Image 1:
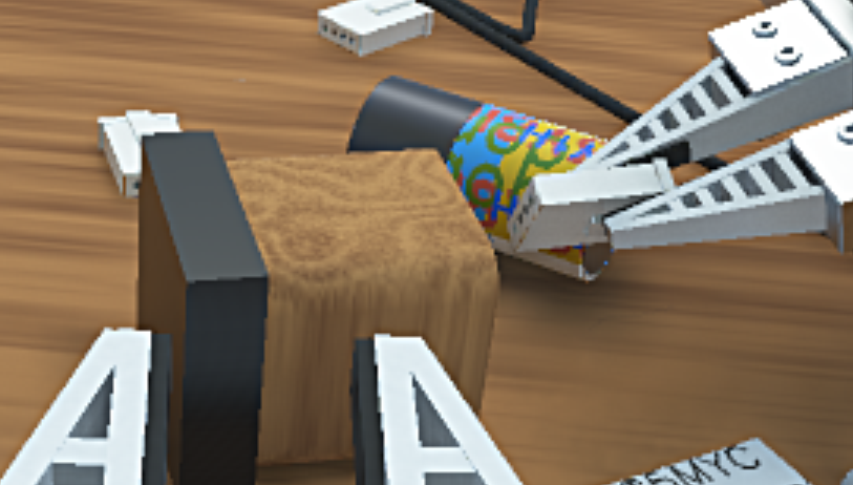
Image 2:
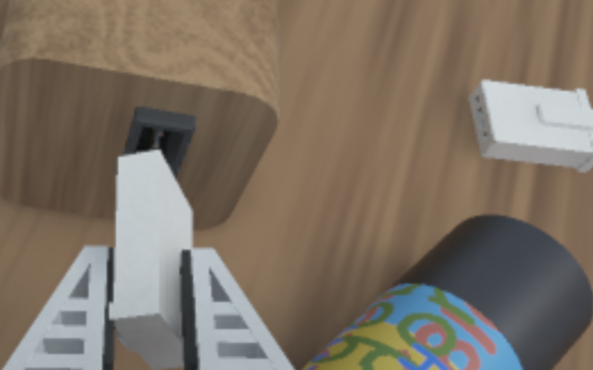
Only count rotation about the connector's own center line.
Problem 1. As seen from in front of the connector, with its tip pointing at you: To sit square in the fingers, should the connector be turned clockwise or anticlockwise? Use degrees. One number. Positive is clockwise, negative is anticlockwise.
-20
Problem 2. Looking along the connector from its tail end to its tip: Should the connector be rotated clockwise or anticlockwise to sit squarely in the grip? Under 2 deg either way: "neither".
clockwise
